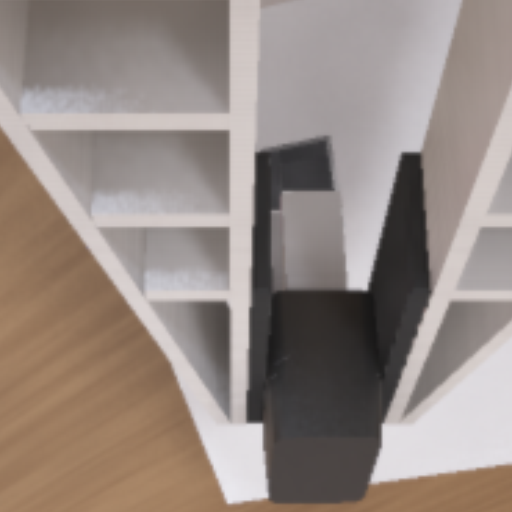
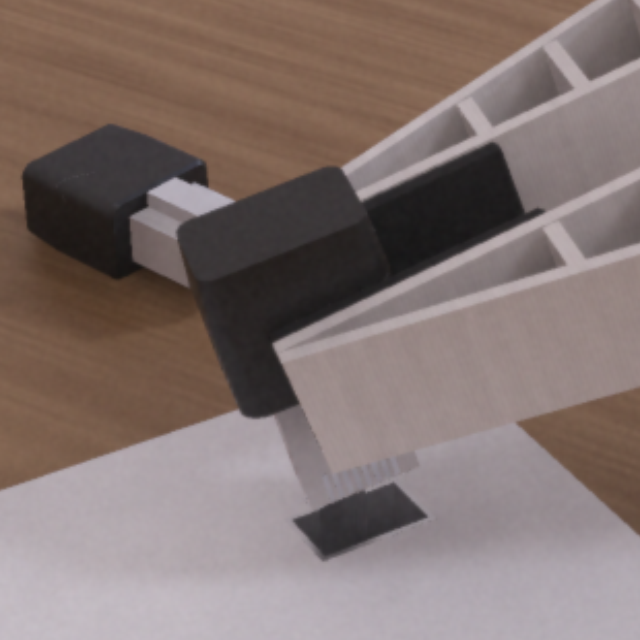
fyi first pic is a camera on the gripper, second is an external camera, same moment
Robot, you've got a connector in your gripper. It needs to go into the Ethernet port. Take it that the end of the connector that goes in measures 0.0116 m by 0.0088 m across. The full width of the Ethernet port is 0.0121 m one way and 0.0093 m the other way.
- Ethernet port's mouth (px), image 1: (304, 189)
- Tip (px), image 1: (307, 223)
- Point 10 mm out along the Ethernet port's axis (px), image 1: (308, 243)
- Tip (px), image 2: (357, 471)
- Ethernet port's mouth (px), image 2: (360, 518)
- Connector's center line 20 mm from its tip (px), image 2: (304, 321)
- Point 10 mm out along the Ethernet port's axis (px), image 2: (357, 439)
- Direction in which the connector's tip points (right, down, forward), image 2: [0.20, 0.79, 0.58]
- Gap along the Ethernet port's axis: 6 mm
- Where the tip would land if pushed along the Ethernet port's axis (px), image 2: (358, 519)
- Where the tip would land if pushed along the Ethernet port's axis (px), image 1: (305, 190)
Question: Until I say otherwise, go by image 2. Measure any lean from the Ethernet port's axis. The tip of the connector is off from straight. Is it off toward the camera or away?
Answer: away
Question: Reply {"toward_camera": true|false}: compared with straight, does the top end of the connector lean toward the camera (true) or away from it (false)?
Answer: {"toward_camera": true}
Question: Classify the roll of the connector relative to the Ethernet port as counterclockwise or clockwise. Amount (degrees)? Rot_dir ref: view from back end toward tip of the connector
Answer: 13 deg clockwise
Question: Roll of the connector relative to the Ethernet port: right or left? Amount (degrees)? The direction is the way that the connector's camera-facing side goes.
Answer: 13 deg left
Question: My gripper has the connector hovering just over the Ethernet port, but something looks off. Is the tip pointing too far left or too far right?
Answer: Too far right.
